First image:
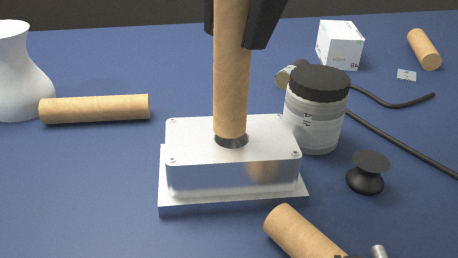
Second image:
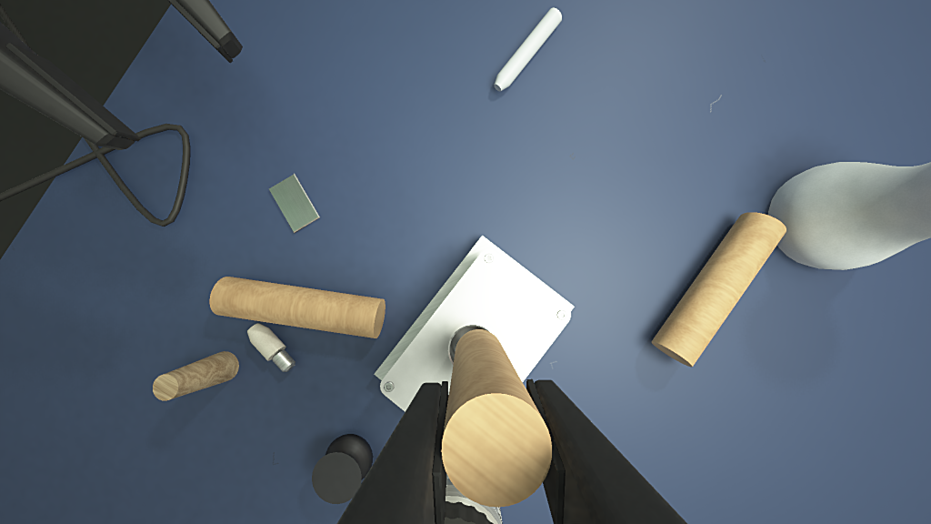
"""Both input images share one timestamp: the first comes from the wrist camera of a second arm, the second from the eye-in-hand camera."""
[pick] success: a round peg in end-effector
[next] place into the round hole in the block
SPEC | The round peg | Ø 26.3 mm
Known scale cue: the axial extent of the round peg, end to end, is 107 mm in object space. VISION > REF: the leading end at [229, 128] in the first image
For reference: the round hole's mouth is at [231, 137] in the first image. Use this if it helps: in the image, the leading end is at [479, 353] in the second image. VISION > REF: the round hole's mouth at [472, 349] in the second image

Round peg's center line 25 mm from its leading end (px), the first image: [230, 101]
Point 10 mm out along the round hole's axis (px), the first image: [232, 127]
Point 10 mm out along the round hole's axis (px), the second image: [473, 353]
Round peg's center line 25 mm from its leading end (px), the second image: [481, 364]
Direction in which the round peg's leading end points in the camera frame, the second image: [0.01, 0.06, 1.00]
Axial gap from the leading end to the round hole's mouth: 6.8 mm
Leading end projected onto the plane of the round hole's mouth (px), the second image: [478, 350]
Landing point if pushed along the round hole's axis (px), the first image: [229, 135]

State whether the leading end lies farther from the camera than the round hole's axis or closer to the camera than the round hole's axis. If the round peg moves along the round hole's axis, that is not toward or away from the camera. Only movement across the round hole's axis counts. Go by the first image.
Farther

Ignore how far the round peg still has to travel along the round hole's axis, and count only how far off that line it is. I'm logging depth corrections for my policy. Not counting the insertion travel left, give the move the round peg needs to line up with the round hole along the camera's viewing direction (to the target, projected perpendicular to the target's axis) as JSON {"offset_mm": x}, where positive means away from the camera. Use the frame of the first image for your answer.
{"offset_mm": -2.6}

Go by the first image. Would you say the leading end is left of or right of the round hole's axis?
Left

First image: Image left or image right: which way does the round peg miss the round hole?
Image left

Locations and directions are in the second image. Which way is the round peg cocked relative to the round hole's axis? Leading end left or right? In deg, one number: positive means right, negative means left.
0.0
